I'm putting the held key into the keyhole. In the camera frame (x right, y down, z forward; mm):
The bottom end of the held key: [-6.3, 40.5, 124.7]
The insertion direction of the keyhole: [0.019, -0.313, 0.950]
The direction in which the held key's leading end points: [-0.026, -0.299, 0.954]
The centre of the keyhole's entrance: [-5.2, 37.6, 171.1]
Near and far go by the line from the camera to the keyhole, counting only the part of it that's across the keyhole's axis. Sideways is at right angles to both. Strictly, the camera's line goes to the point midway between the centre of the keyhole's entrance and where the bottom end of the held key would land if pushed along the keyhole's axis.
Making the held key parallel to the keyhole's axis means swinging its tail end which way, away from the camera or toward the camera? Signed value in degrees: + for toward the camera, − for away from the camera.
-1
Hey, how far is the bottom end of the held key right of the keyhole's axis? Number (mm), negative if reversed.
-1.3
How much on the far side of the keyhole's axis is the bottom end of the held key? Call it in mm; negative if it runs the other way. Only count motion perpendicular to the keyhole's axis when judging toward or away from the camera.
-11.7
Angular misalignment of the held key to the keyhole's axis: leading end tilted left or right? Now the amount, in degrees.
Left, 2°
